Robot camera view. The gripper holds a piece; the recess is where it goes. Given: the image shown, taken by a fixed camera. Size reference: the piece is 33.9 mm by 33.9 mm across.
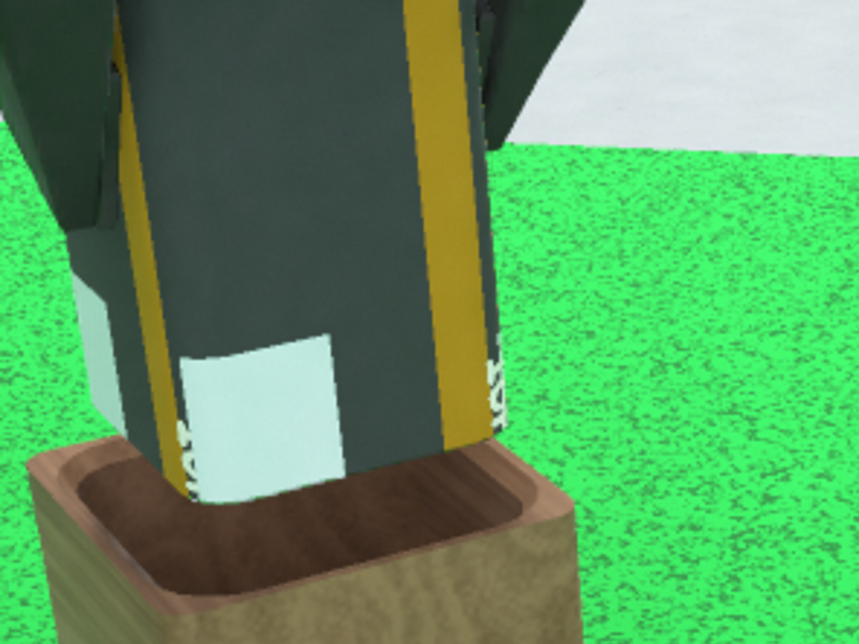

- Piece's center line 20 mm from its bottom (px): (275, 225)
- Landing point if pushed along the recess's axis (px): (306, 478)
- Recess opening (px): (296, 482)

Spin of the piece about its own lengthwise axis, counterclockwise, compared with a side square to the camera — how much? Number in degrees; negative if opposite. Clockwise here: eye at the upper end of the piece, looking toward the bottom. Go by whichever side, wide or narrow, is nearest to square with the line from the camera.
+19.8
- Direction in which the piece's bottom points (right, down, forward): [-0.01, 0.87, 0.50]
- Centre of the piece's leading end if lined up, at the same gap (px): (288, 418)

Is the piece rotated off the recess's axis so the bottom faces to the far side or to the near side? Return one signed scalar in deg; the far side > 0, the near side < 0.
0.0
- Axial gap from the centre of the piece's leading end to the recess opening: 7 mm
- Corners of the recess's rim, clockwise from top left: (55, 460), (391, 382), (546, 505), (185, 601)
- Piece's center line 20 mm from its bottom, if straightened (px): (276, 225)
